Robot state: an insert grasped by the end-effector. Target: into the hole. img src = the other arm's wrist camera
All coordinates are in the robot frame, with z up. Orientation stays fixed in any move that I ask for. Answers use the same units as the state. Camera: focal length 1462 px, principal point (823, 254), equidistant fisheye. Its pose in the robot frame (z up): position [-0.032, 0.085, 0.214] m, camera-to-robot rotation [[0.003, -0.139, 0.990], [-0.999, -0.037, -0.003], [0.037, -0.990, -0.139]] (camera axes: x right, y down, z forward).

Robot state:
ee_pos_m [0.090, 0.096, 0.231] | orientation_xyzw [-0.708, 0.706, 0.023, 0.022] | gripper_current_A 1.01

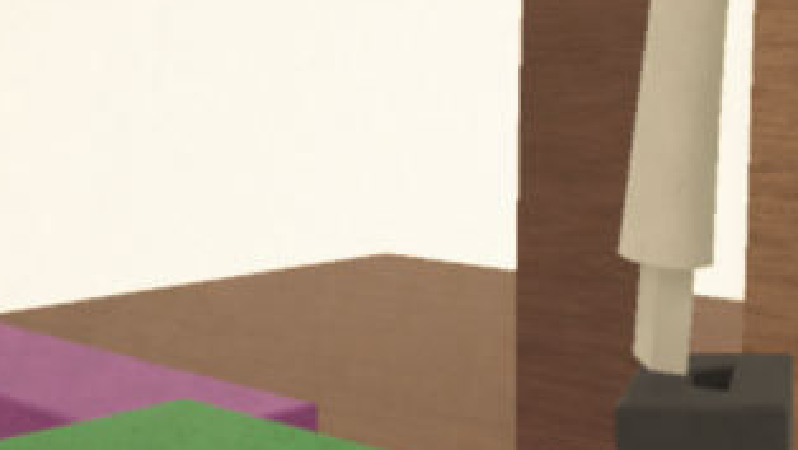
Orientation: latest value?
[-0.708, 0.706, 0.023, 0.022]

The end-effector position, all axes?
[0.090, 0.096, 0.231]

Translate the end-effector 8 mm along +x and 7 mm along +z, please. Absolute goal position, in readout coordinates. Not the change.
[0.098, 0.096, 0.238]

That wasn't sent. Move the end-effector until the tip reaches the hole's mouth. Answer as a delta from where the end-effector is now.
[0.005, -0.004, -0.002]
